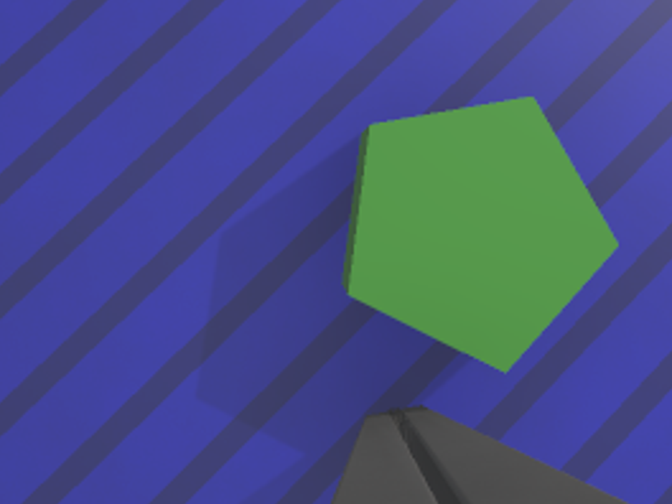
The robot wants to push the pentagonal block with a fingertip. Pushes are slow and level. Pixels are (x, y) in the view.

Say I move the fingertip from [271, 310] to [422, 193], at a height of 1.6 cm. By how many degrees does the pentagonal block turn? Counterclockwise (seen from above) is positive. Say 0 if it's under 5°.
-13
